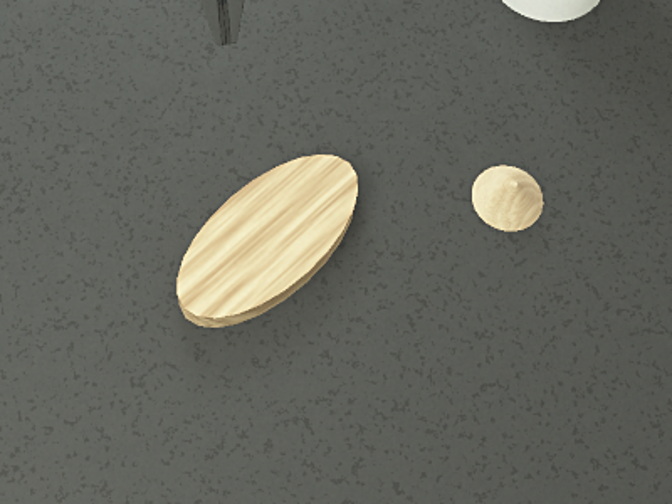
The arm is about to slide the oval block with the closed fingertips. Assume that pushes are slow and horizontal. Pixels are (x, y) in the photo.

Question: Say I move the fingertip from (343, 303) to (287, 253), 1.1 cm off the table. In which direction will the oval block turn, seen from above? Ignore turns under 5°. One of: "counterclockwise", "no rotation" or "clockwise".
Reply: no rotation
